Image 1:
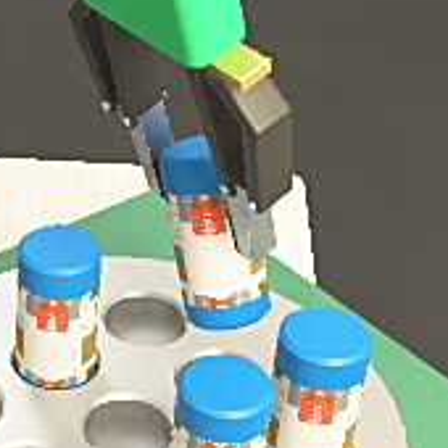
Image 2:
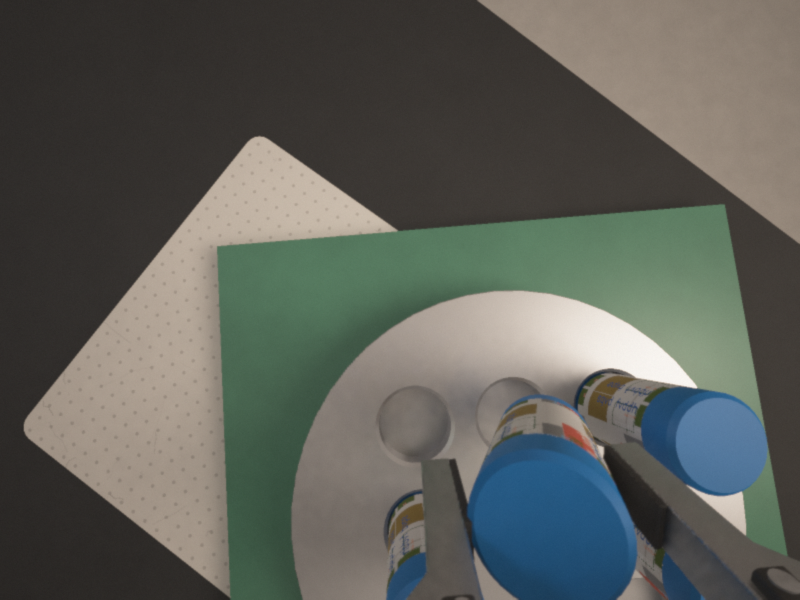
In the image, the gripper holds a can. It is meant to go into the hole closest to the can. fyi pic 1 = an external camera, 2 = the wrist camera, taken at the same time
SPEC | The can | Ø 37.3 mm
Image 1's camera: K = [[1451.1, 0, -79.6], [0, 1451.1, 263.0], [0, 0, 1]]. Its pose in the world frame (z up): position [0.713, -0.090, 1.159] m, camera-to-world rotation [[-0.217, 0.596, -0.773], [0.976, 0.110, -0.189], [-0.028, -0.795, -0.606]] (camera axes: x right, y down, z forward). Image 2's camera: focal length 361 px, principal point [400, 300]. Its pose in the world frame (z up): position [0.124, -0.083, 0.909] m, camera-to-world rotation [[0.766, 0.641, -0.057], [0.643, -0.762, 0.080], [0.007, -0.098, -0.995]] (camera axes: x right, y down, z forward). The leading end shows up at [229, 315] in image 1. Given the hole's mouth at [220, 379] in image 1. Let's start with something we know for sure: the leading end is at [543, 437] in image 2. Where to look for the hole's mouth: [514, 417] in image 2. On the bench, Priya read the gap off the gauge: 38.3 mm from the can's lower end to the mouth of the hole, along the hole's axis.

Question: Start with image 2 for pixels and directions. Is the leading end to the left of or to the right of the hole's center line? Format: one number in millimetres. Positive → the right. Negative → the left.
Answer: 0
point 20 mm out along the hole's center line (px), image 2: [527, 426]
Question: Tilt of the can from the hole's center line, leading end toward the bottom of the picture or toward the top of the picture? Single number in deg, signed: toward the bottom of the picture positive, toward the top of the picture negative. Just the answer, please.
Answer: -1
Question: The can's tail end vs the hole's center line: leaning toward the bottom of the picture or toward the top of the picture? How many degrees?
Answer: down, 1°
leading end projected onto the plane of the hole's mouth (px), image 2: [514, 417]
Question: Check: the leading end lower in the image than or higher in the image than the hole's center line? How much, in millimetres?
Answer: 0 mm
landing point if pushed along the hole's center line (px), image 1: [220, 379]
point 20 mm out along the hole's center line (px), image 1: [224, 346]
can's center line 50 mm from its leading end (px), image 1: [211, 209]
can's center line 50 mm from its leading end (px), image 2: [544, 484]
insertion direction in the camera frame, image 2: [-0.01, 0.10, 1.00]
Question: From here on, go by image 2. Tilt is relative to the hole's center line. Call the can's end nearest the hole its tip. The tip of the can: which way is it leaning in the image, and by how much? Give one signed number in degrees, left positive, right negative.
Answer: -22°
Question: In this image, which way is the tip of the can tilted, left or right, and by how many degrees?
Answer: Right, 22 degrees
